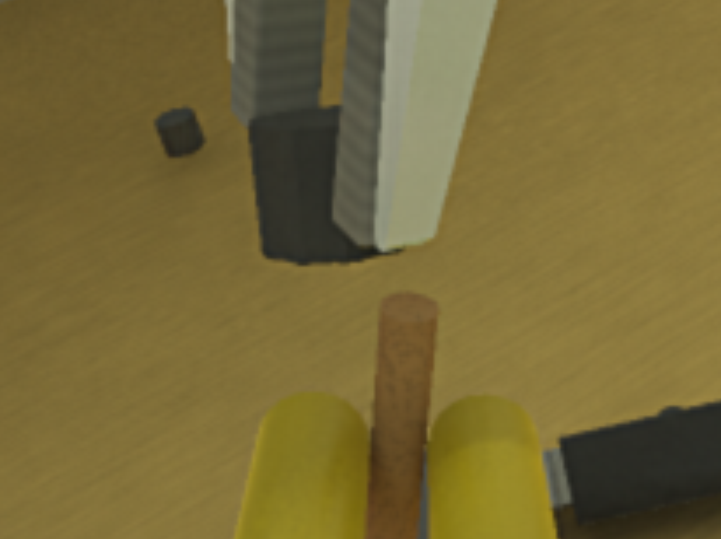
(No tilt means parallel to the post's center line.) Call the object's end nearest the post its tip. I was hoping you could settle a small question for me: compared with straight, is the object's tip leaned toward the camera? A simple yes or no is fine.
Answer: Yes

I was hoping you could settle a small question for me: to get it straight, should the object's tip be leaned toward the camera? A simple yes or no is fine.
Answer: No

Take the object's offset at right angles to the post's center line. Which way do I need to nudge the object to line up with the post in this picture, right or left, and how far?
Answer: Right, 8.0 mm

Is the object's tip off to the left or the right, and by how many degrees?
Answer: The right, 8.2°

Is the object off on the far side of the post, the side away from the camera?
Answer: No

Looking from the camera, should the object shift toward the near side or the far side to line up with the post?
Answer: Far side

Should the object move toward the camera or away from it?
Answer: away
